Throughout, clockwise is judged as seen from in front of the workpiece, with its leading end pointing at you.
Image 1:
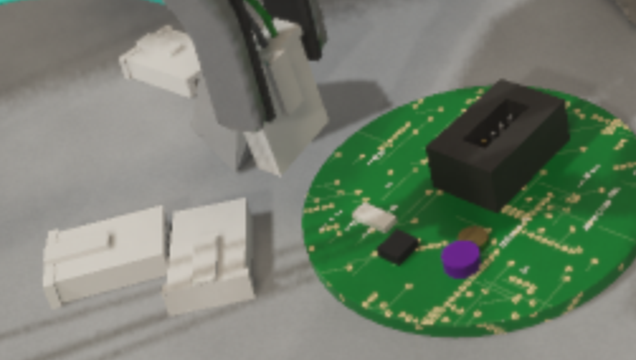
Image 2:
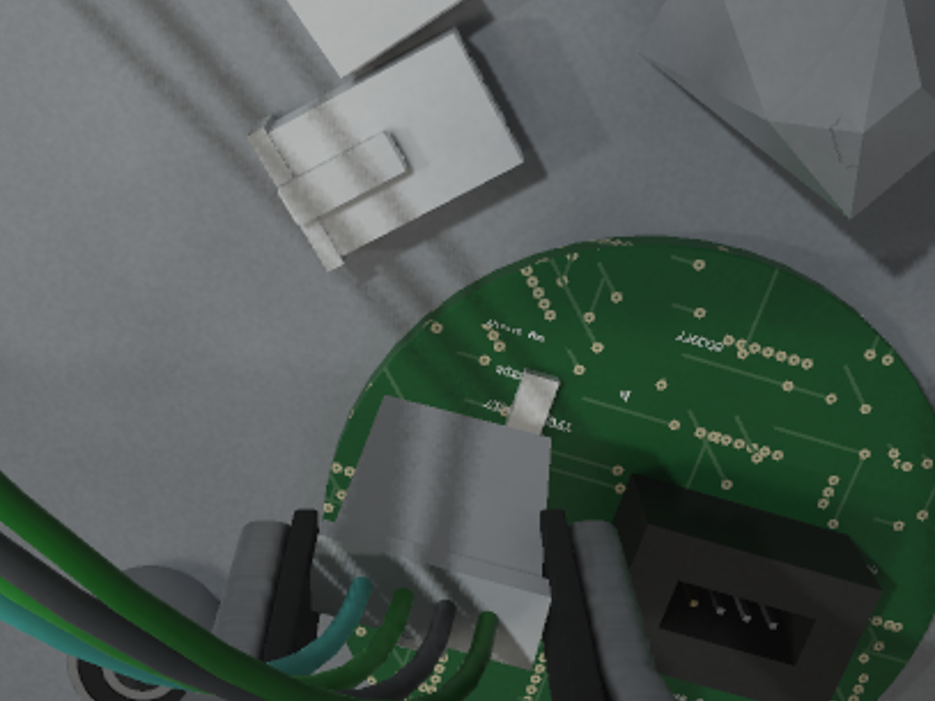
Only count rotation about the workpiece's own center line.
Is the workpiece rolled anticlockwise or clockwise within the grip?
anticlockwise
